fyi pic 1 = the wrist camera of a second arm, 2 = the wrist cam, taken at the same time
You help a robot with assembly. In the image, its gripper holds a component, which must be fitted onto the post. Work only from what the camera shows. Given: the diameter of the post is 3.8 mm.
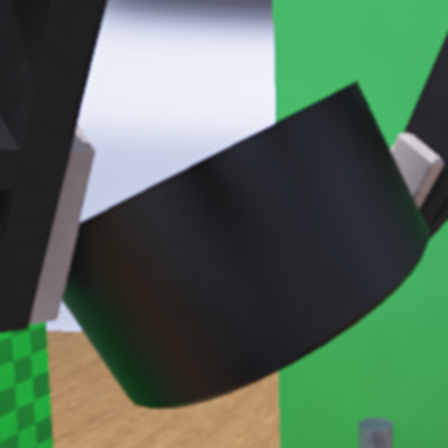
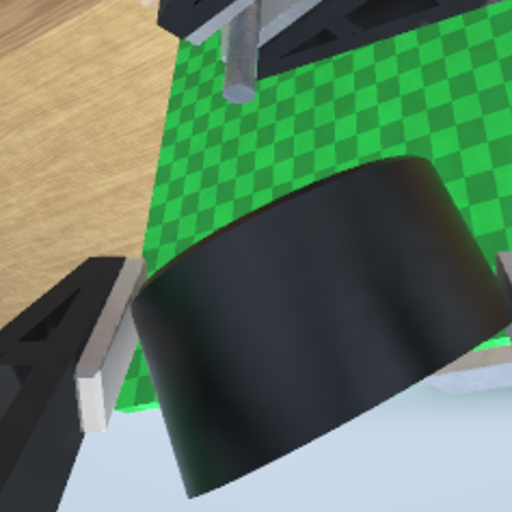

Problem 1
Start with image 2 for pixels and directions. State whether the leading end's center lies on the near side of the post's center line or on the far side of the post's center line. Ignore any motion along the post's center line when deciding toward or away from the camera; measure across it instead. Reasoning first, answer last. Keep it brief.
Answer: Image 2: leading end at (287, 232), post at (239, 94)
Image 1: leading end at (283, 306), post at (375, 424)
Let g be the gap along the axis, d the offset away from image 2's camera, and s the offset to the right in image 2
s ≈ 6.3 mm
In image 2 it looks 15.0 mm out along the axis: 0.82 g + 0.58 d - 0.03 s = 15.0
In image 1 it looks -10.3 mm across the axis (right is positive): -0.67 d - 0.74 s = -10.3
Solving: g = 12.6 mm, d = 8.4 mm
Answer: far side
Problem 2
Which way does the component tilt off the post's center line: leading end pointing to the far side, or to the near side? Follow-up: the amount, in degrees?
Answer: 12° to the near side
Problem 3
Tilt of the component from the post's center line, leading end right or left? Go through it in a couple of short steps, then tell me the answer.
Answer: Leading end at (287, 232)
10 mm back along its center line: (325, 321)
If it were straight, that would be at (285, 326)
The difference has a component of 41.3 px right
At about 9.58 px/mm, that's 41.3 / 9.58 = 4.3 mm
Its rear end leans asin(4.3 / 10) = 25° that way, so its leading end points left
Answer: left
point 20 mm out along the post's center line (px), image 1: (376, 243)
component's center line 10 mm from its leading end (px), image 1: (238, 227)
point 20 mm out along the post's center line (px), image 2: (224, 266)
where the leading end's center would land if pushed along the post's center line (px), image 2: (289, 135)
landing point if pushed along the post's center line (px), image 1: (285, 416)
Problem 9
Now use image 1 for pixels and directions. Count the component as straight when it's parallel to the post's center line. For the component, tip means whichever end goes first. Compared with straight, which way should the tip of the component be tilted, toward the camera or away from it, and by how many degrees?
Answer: Toward the camera, 8°
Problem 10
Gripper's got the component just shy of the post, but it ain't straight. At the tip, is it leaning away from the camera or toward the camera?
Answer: Away
